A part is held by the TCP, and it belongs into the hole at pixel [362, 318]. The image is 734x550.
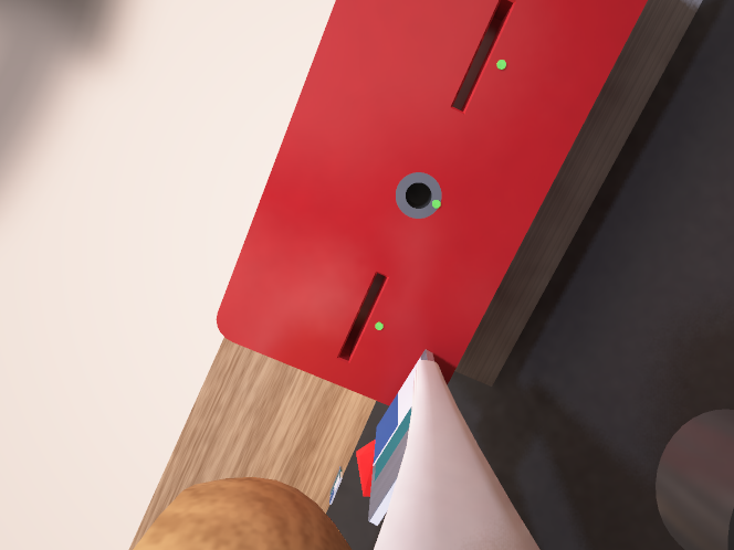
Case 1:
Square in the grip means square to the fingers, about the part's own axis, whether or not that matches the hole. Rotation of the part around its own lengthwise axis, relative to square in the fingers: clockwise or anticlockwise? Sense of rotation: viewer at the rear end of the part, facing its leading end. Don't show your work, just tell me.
clockwise
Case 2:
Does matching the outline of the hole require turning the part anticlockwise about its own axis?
yes
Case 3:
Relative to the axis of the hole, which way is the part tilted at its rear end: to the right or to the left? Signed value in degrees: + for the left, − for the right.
-2
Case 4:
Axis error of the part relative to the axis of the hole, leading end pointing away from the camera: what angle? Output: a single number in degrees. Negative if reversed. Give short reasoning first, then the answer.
Leading end at x=404, y=389
20 mm back along its center line: x=406, y=433
If it were straight, that would be at x=401, y=442
The difference has a component of 9.1 px nearer to the camera
At about 4.24 px/mm, that's 9.1 / 4.24 = 2.1 mm
Its rear end leans asin(2.1 / 20) = 6° that way, so its leading end points further from the camera
Final answer: 6
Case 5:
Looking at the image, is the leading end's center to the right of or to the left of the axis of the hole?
right
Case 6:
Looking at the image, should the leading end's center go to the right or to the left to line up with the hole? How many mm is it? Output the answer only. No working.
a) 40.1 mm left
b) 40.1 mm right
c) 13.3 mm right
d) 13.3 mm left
d
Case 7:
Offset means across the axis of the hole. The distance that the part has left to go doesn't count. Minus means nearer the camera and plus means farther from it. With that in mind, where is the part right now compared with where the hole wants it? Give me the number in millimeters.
+16.8 mm
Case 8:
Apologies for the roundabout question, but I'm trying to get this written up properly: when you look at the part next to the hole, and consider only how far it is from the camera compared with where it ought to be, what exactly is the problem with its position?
It's too far from the camera
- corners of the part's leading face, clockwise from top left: x=425, y=348, x=432, y=352, x=383, y=430, x=376, y=426
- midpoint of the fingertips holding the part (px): x=415, y=421
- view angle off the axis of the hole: 23 degrees
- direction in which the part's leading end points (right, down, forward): [-0.04, -0.11, 0.99]
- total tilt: 6 degrees
